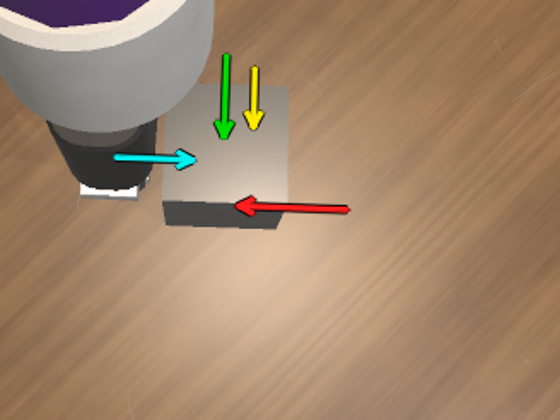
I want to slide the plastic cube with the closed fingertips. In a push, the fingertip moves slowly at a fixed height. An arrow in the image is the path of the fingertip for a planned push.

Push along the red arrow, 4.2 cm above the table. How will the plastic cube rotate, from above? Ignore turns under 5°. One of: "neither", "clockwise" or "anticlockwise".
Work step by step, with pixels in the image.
The push goes from (346, 209) to (238, 205).
In the image, it goes mostly left.
The center of mass is at (224, 159). Projected to the push's height, it's at (225, 151).
The push's line passes below the center of mass.
Pushing left, below the center of mass, turns it clockwise.
Answer: clockwise
